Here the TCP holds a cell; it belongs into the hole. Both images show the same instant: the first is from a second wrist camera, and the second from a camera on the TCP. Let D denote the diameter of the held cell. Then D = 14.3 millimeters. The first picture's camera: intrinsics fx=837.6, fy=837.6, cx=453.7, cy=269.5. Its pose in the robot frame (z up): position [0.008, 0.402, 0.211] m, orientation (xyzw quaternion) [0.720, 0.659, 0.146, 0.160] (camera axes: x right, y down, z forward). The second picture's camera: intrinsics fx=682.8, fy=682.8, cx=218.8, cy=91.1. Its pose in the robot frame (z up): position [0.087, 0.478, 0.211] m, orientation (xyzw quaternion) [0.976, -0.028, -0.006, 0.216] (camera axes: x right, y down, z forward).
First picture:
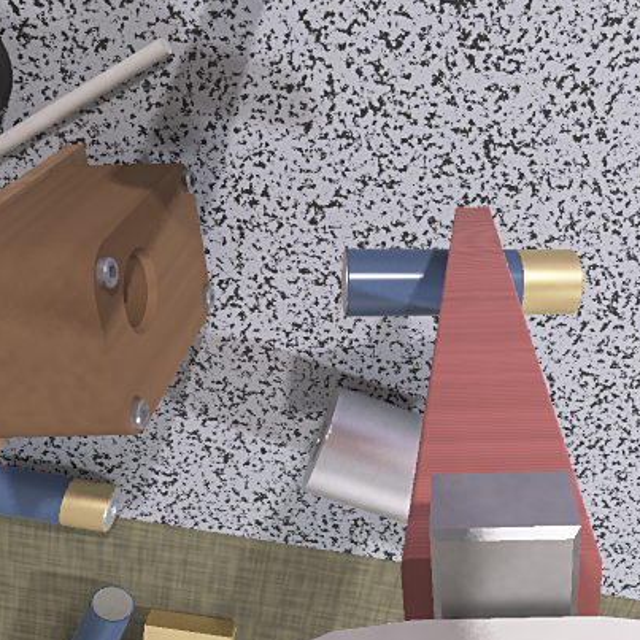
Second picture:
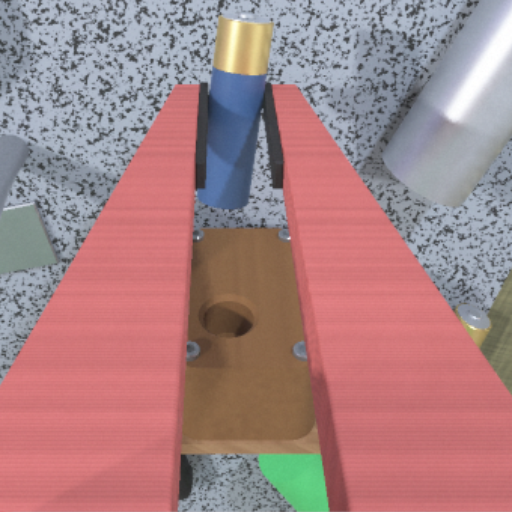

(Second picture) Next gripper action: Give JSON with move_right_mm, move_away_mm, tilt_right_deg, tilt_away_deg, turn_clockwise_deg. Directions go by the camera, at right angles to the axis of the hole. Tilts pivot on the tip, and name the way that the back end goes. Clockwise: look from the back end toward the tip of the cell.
{"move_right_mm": 2.0, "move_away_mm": 2.9, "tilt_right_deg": -7, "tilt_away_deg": -12, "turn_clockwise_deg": 0}
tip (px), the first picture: (344, 282)
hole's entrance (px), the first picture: (141, 290)
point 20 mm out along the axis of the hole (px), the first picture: (235, 288)
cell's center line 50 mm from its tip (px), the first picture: (572, 281)
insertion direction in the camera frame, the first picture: [-1.00, 0.03, 0.01]
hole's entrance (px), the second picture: (228, 315)
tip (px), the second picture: (222, 199)
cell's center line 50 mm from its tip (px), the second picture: (246, 18)
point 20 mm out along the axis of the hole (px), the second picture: (229, 262)
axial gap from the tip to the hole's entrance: 44 mm
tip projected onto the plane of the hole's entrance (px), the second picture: (222, 321)
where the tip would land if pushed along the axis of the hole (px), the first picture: (134, 288)
